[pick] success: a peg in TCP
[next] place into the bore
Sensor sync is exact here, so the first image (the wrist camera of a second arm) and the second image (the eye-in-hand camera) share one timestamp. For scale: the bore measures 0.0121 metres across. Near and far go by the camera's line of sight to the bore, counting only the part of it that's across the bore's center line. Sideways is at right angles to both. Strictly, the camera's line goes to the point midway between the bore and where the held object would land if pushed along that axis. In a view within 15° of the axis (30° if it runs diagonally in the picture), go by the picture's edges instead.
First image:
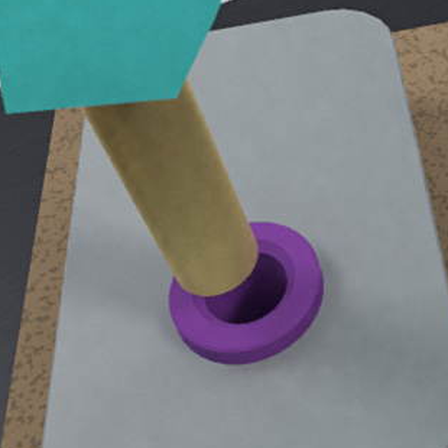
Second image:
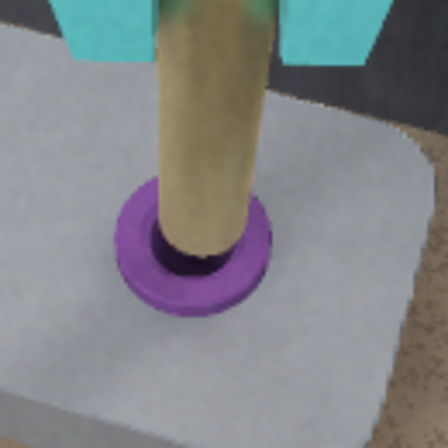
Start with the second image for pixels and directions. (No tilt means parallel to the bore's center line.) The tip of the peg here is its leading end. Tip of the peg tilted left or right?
Left
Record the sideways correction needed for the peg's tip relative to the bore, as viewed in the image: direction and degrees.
Right, 2°
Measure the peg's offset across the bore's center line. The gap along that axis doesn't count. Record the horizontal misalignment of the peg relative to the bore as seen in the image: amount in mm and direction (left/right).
1.3 mm right
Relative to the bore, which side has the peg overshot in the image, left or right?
Right
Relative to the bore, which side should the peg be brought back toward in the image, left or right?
Left
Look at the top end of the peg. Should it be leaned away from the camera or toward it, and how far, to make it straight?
Away from the camera, 2 degrees
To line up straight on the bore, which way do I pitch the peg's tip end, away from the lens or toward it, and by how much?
Toward the lens, 2°
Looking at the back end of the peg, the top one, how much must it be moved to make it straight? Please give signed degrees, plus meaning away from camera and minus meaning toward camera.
+2°
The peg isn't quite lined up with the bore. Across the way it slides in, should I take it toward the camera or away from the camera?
away
